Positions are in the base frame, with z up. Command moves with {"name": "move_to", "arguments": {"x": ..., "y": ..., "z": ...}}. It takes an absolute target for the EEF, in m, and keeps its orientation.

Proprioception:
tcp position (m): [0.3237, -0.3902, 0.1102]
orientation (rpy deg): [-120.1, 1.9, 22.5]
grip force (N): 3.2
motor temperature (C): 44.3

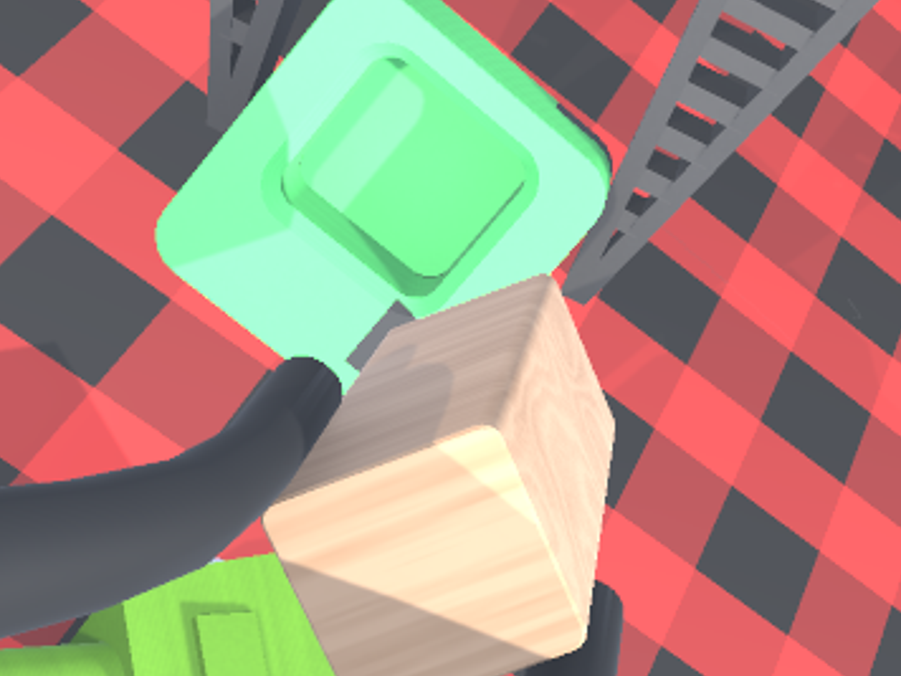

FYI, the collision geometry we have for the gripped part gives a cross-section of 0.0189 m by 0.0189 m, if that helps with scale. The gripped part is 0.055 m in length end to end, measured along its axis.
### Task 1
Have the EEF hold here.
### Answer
{"name": "move_to", "arguments": {"x": 0.3237, "y": -0.3902, "z": 0.1102}}
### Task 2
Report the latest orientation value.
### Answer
[-120.1, 1.9, 22.5]
